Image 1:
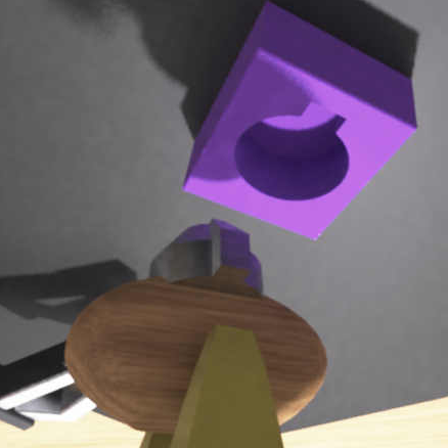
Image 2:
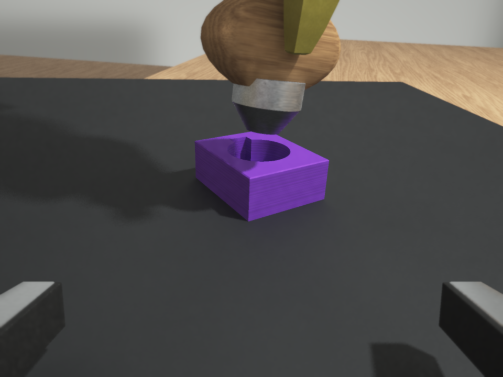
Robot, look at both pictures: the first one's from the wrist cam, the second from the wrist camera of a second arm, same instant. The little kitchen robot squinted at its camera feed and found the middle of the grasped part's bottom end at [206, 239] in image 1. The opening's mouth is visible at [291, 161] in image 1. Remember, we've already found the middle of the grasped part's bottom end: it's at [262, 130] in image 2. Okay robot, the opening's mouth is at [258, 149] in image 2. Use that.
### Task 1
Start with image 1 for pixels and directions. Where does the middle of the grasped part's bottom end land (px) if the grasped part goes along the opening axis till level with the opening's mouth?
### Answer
[216, 191]

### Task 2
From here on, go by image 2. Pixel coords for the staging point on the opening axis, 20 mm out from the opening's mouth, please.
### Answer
[260, 105]

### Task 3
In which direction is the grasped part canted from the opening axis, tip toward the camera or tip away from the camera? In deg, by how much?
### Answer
Toward, 7 degrees

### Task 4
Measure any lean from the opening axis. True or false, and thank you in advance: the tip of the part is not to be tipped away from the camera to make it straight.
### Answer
False

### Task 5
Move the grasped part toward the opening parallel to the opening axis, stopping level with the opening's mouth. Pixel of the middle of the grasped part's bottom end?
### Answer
[260, 170]

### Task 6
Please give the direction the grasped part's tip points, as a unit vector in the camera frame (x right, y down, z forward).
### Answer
[-0.13, 0.94, 0.32]

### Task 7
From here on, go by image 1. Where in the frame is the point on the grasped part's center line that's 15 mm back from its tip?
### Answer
[206, 292]

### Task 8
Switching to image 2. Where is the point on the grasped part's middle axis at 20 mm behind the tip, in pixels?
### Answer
[270, 76]

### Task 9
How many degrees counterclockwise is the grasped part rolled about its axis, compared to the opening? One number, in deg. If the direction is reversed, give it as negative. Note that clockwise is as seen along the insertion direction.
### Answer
0

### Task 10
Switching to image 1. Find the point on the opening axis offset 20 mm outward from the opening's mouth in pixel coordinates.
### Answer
[286, 224]

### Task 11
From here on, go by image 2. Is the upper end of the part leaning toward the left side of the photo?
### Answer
No

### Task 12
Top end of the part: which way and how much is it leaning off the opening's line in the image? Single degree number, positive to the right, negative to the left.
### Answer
5°

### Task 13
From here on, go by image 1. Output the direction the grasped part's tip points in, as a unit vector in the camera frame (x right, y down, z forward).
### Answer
[-0.13, -0.80, 0.58]

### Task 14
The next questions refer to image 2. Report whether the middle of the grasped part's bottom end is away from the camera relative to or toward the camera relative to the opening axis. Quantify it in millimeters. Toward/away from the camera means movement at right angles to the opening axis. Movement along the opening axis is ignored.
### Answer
Toward, 23.2 mm

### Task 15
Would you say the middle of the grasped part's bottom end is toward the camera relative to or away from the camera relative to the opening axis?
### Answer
Toward

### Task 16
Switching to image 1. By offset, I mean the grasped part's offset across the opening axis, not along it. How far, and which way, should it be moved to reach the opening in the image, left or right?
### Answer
17.7 mm right
